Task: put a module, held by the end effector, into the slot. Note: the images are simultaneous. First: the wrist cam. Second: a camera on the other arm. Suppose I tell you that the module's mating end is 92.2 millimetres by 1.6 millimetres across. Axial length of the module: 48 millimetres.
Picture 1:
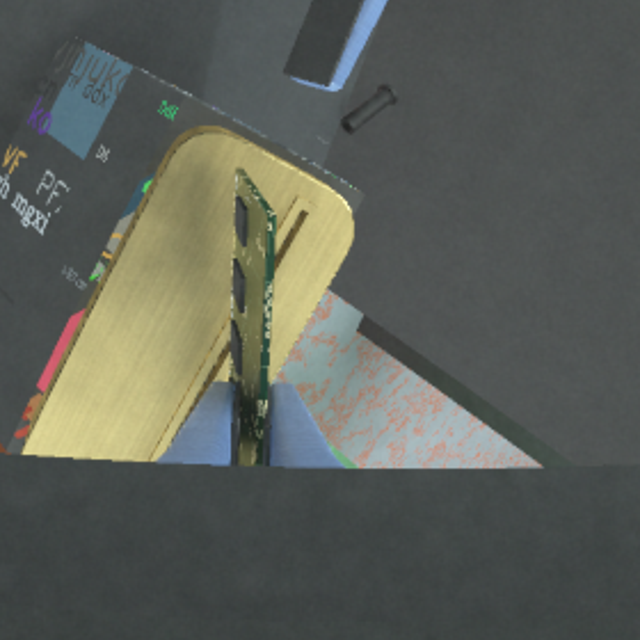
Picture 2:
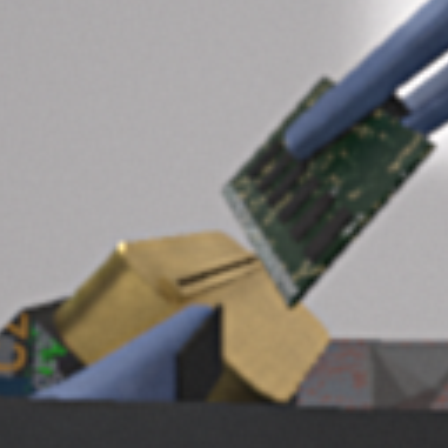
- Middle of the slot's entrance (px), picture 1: (215, 369)
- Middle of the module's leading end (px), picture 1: (232, 358)
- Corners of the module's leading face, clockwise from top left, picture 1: (235, 177), (242, 178), (230, 510), (224, 510)
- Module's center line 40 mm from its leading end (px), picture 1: (254, 439)
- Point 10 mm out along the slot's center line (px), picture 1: (218, 383)
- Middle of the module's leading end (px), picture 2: (250, 240)
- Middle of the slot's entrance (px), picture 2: (224, 268)
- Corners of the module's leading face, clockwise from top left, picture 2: (221, 192), (225, 196), (289, 306), (284, 302)
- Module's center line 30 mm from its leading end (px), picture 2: (326, 154)
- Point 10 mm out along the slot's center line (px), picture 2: (250, 241)
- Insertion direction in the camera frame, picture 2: [-0.69, 0.72, 0.02]
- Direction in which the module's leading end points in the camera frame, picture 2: [-0.66, 0.75, -0.01]
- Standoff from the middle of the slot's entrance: 11.5 mm
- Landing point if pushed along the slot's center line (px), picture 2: (219, 272)
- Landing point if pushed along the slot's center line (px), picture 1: (228, 342)
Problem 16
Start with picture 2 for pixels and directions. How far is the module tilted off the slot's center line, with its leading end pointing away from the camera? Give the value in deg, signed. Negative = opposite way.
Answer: -2
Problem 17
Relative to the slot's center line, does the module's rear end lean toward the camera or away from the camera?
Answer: Away
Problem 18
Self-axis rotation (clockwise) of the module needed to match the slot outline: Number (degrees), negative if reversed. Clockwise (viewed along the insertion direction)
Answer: 27
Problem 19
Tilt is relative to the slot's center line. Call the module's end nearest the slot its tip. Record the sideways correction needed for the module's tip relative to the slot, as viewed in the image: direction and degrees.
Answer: Left, 2°
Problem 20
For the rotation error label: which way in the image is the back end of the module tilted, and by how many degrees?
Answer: Left, 2°
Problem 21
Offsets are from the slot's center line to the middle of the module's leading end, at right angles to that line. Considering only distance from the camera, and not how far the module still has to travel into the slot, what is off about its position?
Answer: It is too close to the camera
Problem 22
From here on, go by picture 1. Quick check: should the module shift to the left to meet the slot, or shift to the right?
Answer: It should shift to the left.
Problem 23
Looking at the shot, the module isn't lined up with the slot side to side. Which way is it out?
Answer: Right
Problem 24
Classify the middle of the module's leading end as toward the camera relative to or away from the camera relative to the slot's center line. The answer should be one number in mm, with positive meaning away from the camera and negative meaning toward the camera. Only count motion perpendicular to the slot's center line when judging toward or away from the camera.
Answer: -6.2
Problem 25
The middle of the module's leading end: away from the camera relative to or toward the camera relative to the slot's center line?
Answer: Toward
